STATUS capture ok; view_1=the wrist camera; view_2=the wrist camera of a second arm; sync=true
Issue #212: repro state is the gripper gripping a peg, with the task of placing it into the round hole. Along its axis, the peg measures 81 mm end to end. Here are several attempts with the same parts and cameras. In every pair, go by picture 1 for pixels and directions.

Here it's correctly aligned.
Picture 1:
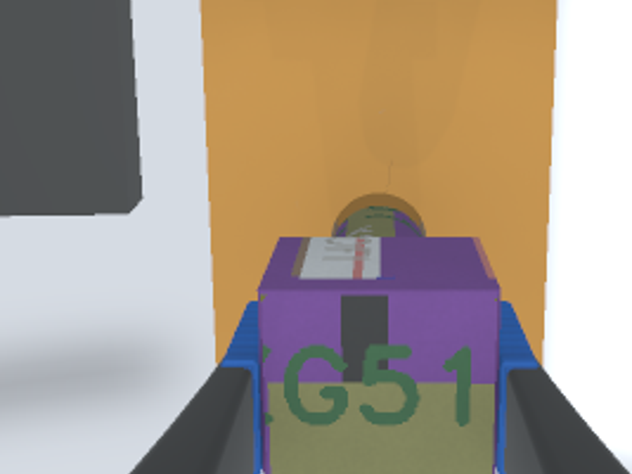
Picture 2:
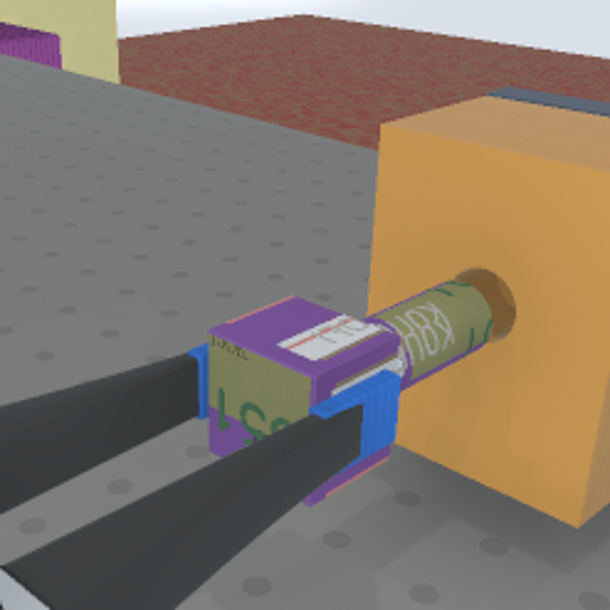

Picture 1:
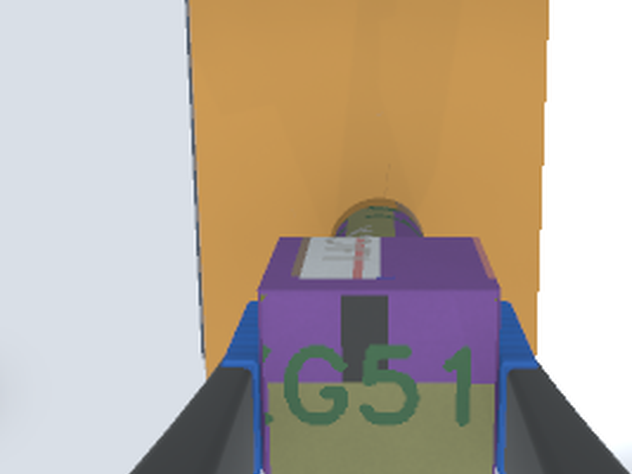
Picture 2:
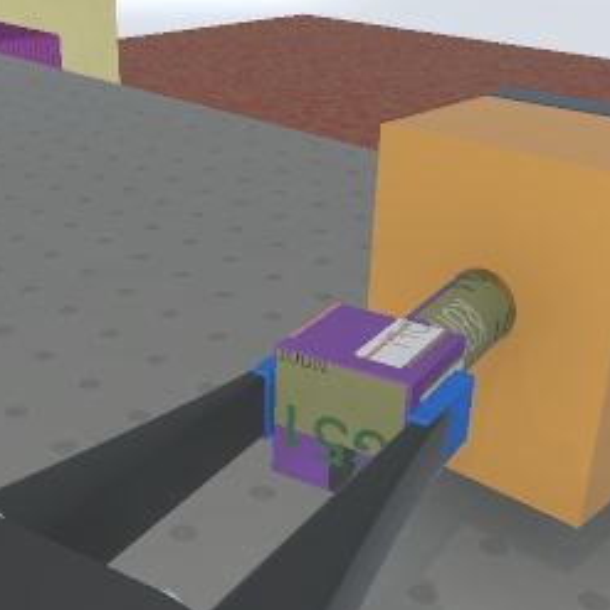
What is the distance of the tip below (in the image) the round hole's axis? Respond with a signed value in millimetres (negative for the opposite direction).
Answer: 0.1
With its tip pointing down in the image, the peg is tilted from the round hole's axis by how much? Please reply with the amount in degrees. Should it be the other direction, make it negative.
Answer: 0

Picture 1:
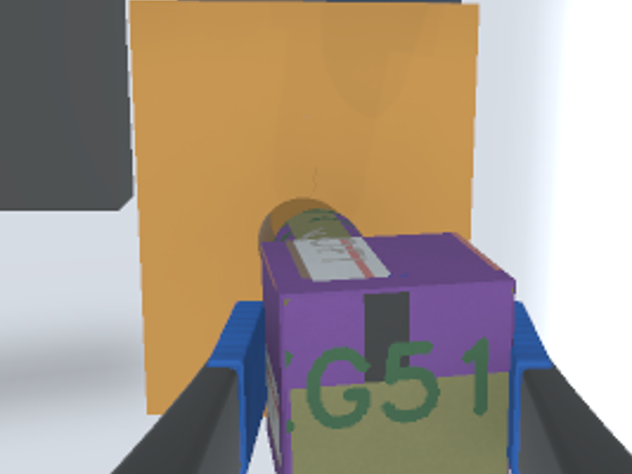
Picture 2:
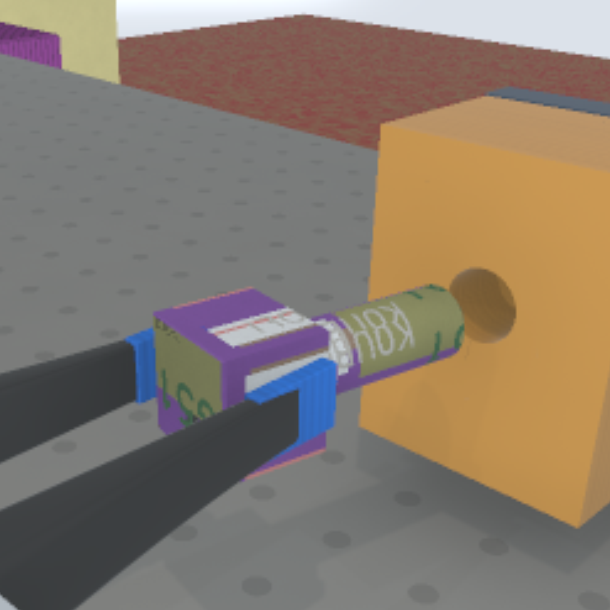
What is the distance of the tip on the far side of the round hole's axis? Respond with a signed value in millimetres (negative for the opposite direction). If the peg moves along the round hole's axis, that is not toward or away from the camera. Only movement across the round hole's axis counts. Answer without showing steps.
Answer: -2.3
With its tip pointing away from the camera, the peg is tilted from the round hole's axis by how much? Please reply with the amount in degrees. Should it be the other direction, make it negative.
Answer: 4

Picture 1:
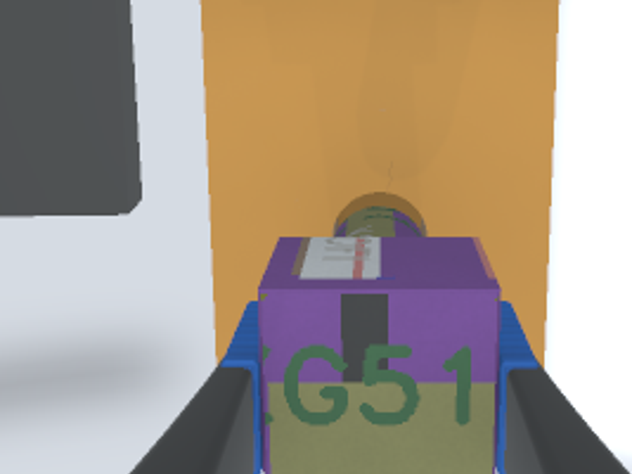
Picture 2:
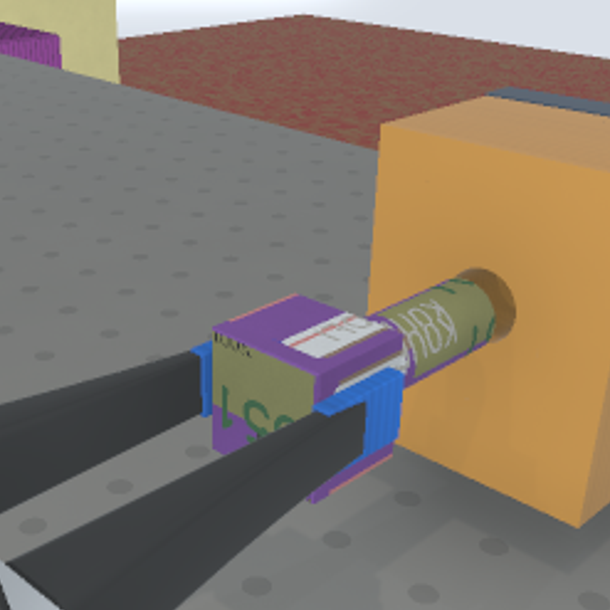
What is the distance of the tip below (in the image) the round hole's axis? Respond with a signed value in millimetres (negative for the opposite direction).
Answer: 0.4
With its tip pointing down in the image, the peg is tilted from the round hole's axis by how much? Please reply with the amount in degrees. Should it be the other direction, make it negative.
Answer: 0
